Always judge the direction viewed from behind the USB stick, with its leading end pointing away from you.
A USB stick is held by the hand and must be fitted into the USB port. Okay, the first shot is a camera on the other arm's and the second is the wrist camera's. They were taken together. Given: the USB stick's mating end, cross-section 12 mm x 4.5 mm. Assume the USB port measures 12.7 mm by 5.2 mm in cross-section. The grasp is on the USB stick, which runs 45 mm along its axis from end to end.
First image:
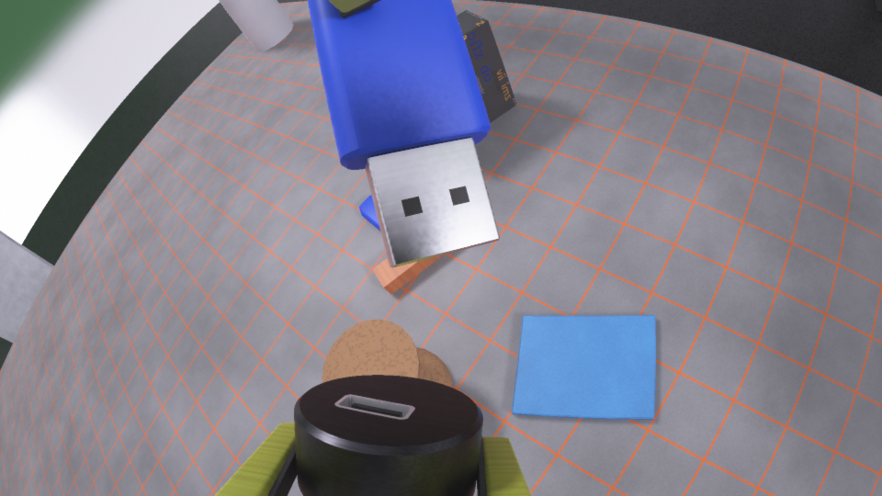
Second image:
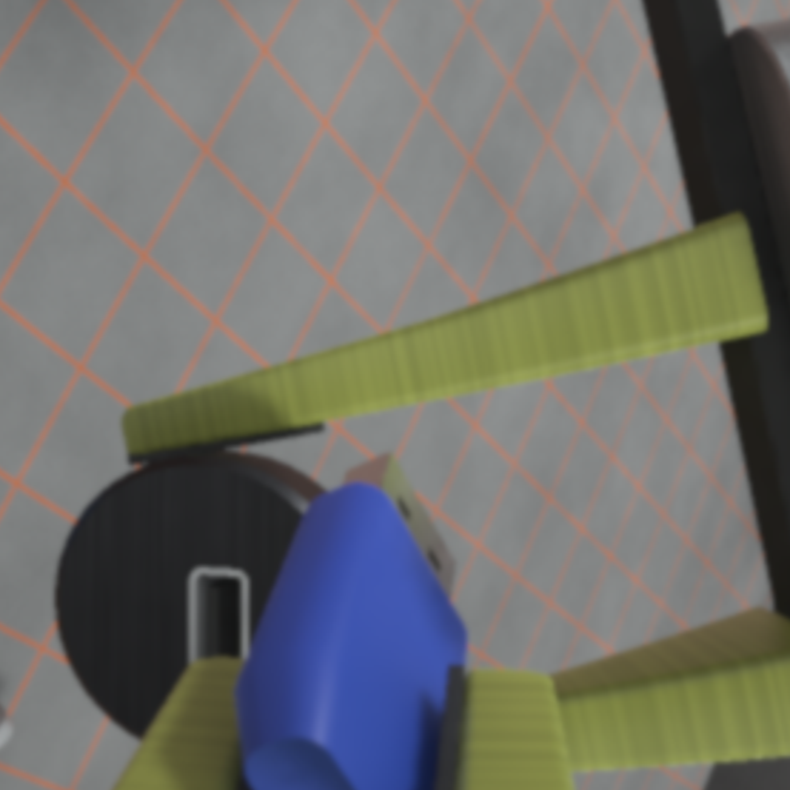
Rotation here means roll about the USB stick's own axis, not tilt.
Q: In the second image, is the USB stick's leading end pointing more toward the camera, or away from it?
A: away
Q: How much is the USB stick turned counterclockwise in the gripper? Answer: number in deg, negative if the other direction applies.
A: +27
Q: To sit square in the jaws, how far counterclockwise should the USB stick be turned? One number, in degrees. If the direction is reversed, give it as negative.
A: -27
